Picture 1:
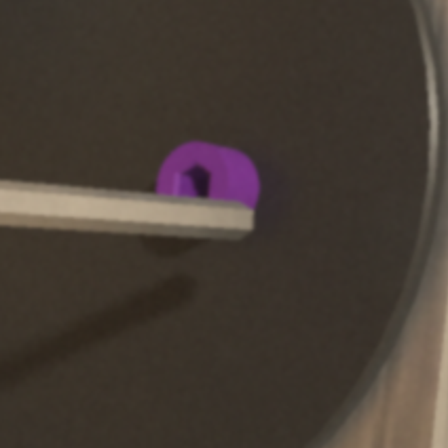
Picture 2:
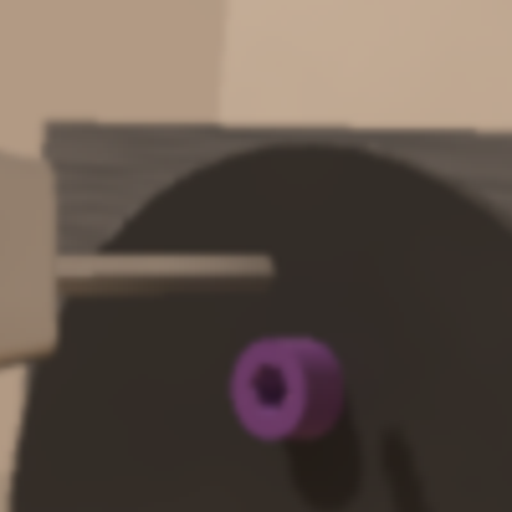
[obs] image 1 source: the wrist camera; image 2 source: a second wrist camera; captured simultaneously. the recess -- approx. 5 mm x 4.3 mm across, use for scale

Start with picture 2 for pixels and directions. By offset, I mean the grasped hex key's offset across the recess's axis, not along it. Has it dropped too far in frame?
No

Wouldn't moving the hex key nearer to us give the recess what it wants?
No

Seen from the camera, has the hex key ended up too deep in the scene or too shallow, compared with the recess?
Too shallow

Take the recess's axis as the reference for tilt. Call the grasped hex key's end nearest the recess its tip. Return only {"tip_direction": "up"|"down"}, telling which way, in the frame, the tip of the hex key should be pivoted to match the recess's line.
{"tip_direction": "down"}

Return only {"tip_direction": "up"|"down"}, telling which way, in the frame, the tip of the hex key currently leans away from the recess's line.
{"tip_direction": "up"}

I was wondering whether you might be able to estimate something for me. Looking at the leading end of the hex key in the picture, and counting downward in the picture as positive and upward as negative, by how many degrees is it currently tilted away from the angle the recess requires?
-2°

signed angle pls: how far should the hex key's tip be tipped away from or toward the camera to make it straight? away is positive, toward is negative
-3°

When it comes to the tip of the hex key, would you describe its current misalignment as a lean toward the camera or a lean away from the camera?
Away
